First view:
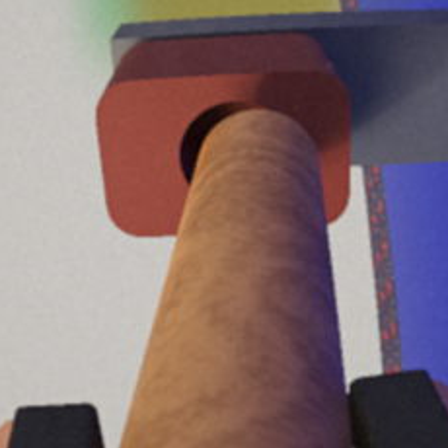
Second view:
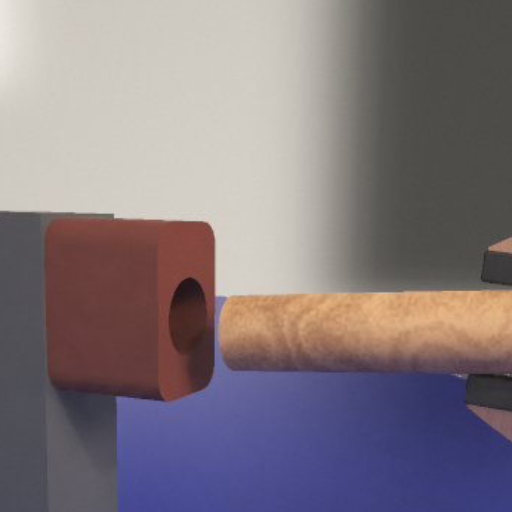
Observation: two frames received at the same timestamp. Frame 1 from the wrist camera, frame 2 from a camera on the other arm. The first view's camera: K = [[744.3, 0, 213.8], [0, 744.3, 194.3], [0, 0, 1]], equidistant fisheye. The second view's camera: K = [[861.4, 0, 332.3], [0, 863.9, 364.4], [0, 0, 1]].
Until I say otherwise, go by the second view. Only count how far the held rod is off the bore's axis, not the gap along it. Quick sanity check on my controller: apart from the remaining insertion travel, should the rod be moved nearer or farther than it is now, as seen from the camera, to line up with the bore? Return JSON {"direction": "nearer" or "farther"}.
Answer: {"direction": "nearer"}

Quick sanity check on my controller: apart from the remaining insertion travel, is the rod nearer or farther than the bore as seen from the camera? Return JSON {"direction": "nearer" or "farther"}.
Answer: {"direction": "farther"}

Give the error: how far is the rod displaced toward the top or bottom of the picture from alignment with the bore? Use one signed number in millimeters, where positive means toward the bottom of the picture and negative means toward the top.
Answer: +3.5 mm

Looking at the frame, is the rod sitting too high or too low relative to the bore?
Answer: Too low
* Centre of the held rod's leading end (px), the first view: x=259, y=167
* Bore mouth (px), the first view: x=236, y=156
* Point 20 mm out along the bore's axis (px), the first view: x=238, y=197
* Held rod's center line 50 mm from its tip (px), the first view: x=247, y=323
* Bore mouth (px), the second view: x=188, y=317
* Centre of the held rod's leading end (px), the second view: x=235, y=333
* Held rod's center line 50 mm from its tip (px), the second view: x=406, y=332
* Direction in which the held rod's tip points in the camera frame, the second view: [-0.95, -0.01, 0.33]
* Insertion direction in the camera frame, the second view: [-0.94, -0.09, 0.32]
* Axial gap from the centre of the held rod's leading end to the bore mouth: 13.4 mm
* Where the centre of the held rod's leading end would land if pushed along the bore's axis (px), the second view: x=193, y=329
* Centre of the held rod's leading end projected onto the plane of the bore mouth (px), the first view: x=255, y=142
